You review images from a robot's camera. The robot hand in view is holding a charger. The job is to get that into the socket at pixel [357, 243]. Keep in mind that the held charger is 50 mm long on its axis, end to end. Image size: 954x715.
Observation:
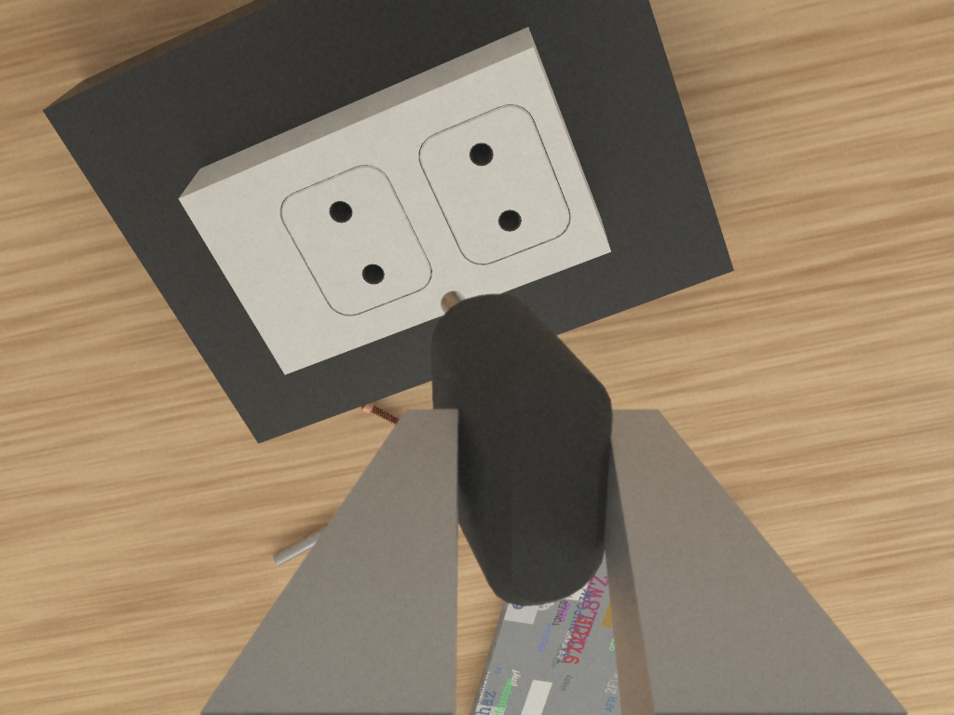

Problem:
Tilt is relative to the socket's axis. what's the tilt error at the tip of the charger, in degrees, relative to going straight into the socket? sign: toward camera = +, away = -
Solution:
-8.0°
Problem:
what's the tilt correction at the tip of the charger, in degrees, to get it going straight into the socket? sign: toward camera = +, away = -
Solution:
+8.0°
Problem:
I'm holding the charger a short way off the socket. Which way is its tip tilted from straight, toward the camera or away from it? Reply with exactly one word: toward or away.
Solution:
away
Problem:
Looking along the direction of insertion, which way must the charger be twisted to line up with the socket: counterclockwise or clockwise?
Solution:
counterclockwise
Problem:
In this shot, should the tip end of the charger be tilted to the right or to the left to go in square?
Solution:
It should be tilted to the right.
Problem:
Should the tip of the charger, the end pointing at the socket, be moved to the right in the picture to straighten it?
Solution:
Yes
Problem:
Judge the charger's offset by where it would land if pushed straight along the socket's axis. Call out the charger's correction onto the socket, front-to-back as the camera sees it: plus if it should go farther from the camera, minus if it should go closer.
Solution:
+21 mm
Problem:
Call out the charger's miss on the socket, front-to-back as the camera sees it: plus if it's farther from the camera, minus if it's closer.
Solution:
-21 mm
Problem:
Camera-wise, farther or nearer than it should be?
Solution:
Nearer
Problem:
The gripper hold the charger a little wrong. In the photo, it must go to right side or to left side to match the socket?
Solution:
Left side
